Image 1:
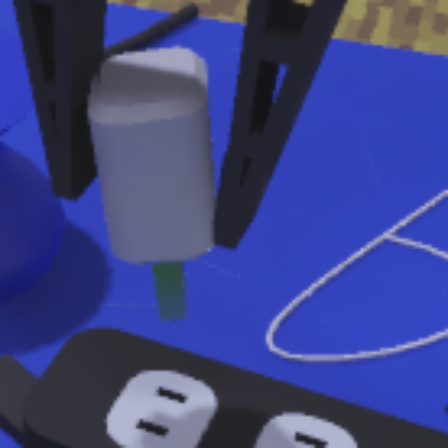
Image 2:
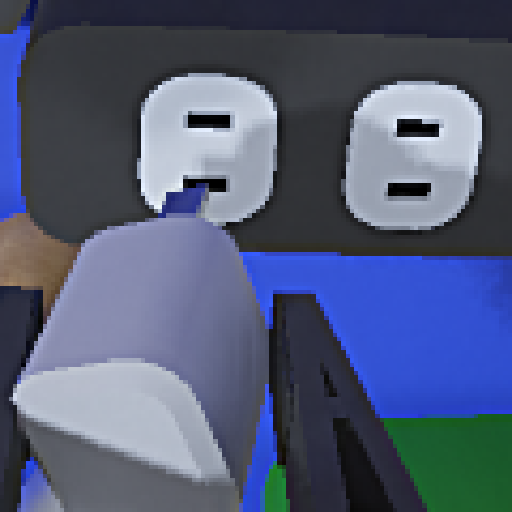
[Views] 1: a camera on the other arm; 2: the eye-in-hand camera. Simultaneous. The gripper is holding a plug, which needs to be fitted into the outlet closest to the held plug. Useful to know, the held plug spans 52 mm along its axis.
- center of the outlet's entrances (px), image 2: [207, 153]
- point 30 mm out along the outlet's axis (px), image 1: [170, 318]

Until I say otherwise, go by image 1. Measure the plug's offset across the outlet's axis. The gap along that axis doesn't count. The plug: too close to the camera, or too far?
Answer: Too far

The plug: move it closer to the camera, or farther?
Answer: Closer

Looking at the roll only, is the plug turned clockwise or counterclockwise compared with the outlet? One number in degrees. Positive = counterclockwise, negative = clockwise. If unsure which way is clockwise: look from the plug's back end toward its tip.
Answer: 22

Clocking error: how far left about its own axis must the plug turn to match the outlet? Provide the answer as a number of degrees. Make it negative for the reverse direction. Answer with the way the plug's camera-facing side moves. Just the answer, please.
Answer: 22
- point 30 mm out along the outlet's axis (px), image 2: [210, 251]
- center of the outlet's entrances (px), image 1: [162, 411]
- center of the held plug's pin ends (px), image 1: [173, 302]

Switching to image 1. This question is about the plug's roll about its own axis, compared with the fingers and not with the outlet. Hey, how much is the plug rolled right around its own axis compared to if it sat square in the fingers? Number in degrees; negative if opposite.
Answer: 22
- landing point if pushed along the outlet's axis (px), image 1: [164, 397]

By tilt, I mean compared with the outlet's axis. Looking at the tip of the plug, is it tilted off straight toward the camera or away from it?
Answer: Toward

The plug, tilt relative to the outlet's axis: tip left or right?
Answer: right

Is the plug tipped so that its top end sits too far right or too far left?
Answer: left
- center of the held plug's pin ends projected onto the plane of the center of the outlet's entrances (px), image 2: [201, 128]
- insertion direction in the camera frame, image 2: [0.05, -0.51, 0.86]
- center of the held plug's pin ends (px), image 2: [203, 227]
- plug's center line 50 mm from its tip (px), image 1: [148, 88]
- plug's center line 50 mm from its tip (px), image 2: [126, 459]

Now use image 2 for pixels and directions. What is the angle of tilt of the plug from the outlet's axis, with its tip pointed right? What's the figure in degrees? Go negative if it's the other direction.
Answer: 11

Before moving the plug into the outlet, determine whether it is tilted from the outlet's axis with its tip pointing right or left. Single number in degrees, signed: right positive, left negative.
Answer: 11

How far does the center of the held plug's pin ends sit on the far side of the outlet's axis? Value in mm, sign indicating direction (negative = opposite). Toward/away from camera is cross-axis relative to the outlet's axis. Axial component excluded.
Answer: -4.8

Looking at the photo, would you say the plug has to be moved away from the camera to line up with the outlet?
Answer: Yes
